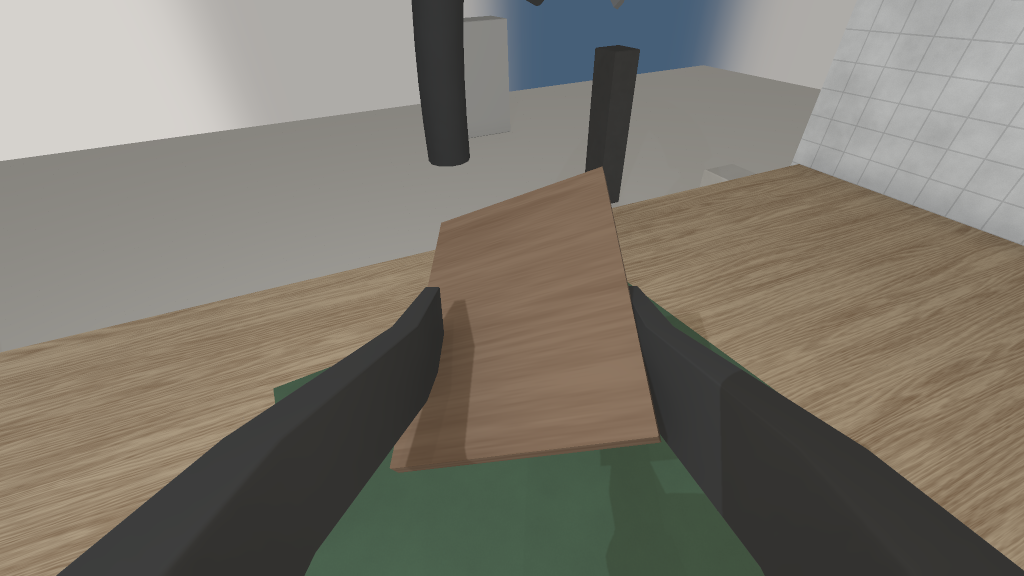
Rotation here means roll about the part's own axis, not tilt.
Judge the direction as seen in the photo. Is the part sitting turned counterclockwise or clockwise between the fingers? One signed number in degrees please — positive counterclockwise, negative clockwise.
+21.5

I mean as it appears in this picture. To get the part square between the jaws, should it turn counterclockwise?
no

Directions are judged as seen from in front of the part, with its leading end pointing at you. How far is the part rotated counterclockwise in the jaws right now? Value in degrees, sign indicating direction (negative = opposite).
-21.5

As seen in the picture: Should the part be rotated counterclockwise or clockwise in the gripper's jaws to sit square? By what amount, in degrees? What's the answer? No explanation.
clockwise, 21.5°
